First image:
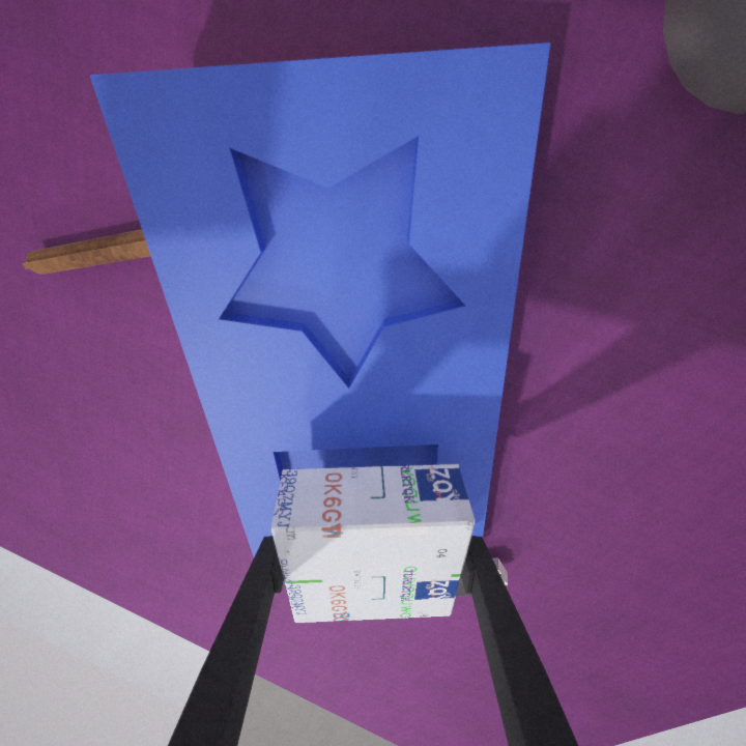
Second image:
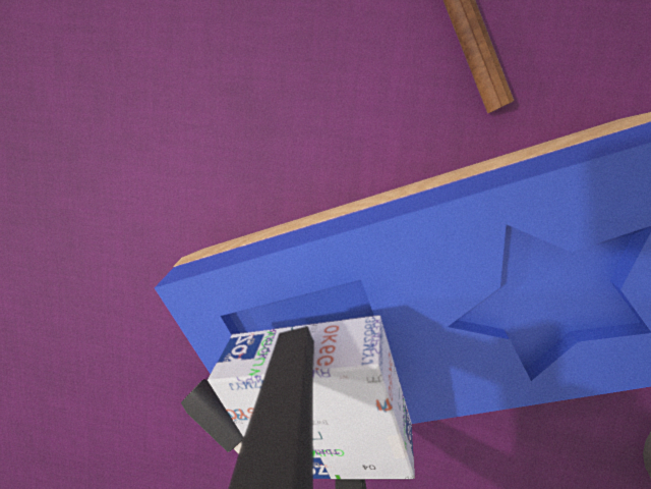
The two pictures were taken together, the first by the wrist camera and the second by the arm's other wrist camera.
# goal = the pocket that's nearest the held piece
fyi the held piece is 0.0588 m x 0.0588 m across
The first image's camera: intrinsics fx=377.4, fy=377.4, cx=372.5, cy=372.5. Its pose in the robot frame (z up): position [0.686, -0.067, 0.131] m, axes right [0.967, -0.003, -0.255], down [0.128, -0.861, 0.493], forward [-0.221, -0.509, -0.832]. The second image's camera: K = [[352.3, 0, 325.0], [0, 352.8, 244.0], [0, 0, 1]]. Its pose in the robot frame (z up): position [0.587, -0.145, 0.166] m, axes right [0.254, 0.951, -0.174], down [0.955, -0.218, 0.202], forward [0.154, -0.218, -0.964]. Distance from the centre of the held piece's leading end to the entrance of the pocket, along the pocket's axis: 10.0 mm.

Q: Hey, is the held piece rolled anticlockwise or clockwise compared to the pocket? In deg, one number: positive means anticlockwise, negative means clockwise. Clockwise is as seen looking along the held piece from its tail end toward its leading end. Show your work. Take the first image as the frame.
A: Across its leading end, its midline runs from x=295, y=520 to x=445, y=515
Matched to the pocket, that would run from x=296, y=523 to x=446, y=513
So it's rolled about 3° clockwise
Answer: -3

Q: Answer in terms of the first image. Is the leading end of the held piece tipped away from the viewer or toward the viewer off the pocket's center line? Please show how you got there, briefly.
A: If it were straight, the held piece would be seen about 51° from end-on
It's seen about 56° from end-on
Its tail end leans 56 - 51 = 5° away from the viewer, so its leading end points toward the viewer
Answer: Toward

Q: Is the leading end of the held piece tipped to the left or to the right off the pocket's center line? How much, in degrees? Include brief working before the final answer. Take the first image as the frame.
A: Leading end at x=371, y=518
20 mm back along its center line: x=373, y=570
If it were straight, that would be at x=371, y=567
The difference has a component of 2.3 px to the right
At about 2.98 px/mm, that's 2.3 / 2.98 = 0.8 mm
Its tail end leans asin(0.8 / 20) = 2° that way, so its leading end points to the left
Answer: 2 degrees left

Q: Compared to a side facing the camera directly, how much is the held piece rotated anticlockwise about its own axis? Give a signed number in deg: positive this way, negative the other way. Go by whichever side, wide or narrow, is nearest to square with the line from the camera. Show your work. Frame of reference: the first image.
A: Across its leading end, its midline runs from x=295, y=520 to x=445, y=515
Square to the camera, that would run from x=295, y=522 to x=445, y=514
So it's rolled about 1° clockwise
Answer: -1

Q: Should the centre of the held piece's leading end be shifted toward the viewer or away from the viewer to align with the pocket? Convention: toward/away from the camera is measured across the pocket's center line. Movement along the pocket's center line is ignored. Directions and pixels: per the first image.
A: Away

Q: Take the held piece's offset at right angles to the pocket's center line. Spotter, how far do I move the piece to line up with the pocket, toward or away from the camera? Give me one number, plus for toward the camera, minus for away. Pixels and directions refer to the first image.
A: -4.6 mm

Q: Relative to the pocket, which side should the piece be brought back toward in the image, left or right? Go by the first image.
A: Left
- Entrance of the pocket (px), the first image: x=361, y=505
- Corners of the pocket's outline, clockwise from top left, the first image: x=272, y=451, x=438, y=444, x=434, y=549, x=298, y=555
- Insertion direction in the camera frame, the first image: [-0.01, -0.50, 0.87]
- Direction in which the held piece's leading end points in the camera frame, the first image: [-0.04, -0.57, 0.82]
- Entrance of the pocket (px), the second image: x=314, y=355
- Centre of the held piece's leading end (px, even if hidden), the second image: x=324, y=379
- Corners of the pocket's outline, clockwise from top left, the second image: x=220, y=315, x=361, y=279, x=402, y=392, x=277, y=414
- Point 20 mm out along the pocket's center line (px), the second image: x=308, y=393
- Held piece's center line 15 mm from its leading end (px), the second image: x=318, y=412
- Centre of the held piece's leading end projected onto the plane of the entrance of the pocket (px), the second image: x=327, y=360
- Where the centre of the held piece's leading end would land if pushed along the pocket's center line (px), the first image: x=371, y=497

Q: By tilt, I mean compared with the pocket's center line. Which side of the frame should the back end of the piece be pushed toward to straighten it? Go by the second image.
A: Right

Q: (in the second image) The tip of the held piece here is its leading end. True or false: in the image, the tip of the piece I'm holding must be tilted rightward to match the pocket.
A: False

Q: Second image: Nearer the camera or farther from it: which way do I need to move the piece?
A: Nearer the camera.

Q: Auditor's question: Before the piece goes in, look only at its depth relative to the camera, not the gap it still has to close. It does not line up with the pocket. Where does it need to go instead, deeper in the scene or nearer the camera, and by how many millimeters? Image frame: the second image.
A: Nearer the camera, 2.1 mm
